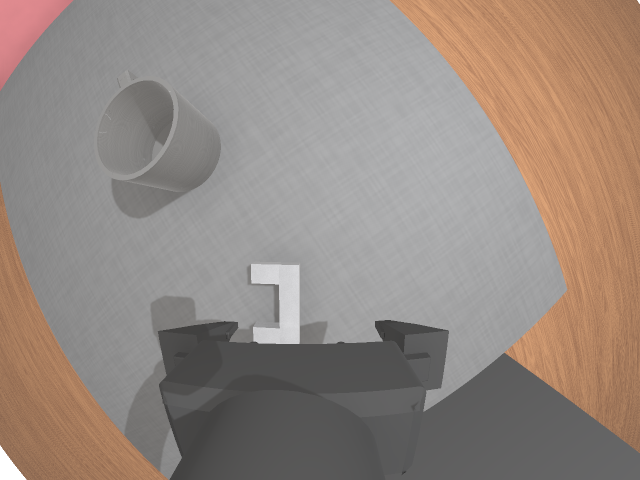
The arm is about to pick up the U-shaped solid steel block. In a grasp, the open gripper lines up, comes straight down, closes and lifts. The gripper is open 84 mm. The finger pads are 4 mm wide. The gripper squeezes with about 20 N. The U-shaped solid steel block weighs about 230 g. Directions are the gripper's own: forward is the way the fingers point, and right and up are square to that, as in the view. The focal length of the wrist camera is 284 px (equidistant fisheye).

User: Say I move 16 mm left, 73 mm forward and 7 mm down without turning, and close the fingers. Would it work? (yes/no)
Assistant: yes

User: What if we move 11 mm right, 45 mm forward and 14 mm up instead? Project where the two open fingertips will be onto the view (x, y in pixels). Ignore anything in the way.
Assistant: [267, 286] and [378, 284]

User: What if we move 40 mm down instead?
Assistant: [244, 379] and [372, 379]

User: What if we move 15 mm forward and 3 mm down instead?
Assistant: [244, 321] and [370, 320]
